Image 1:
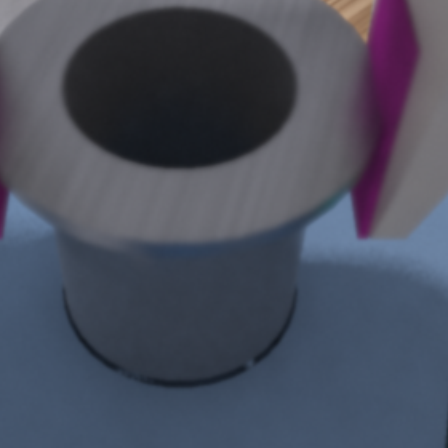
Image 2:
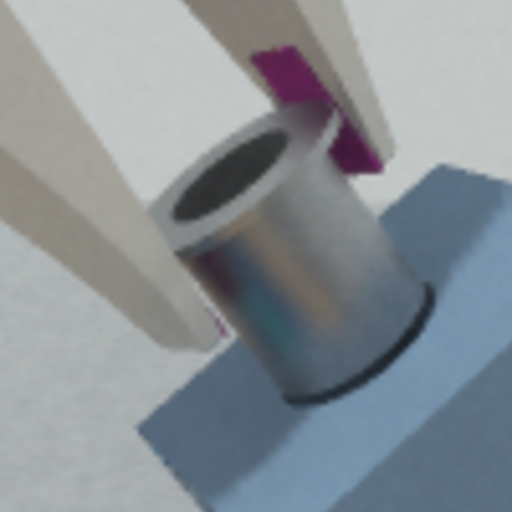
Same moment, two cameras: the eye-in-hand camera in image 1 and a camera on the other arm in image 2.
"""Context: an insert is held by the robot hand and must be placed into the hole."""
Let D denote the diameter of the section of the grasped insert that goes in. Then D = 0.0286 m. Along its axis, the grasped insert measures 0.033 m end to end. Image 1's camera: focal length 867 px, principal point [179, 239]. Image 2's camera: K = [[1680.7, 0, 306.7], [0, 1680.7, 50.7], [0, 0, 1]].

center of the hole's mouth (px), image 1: [180, 283]
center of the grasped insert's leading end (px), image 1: [179, 278]
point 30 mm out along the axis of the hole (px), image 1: [179, 113]
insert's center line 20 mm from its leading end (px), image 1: [179, 172]
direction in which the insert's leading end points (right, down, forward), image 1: [0.00, 0.61, 0.80]
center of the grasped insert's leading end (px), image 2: [349, 333]
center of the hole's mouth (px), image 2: [357, 341]
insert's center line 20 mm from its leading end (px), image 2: [278, 239]
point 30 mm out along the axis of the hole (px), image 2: [250, 198]
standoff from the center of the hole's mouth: 2 mm
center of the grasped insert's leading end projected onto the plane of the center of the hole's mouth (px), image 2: [355, 341]
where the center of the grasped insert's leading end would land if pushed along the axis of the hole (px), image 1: [179, 286]
